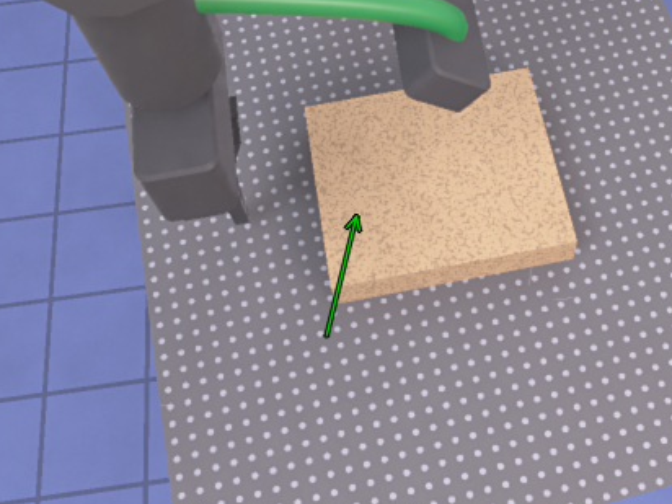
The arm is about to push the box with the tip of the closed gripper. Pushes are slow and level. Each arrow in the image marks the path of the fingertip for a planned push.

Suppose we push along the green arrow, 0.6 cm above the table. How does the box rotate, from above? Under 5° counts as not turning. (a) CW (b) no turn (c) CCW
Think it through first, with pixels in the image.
The push goes from (326, 335) to (356, 216).
In the image, it goes mostly up.
The center of mass is at (436, 181). Projected to the push's height, it's at (436, 186).
The push's line passes left of the center of mass.
Pushing up, left of the center of mass, turns it clockwise.
Answer: a
